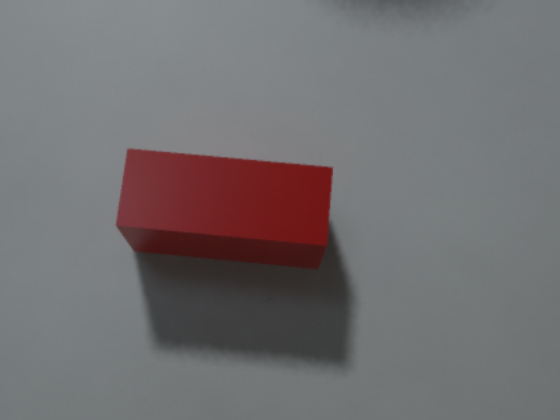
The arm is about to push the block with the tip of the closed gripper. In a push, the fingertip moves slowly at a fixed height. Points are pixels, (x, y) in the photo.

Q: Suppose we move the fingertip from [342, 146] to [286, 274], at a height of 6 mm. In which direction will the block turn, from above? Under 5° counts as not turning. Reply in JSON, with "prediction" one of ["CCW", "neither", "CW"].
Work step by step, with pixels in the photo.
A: In the photo, it goes mostly down.
The center of mass is at [227, 211]. Projected to the push's height, it's at [228, 220].
The push's line passes right of the center of mass.
Pushing down, right of the center of mass, turns it clockwise.
Answer: {"prediction": "CW"}
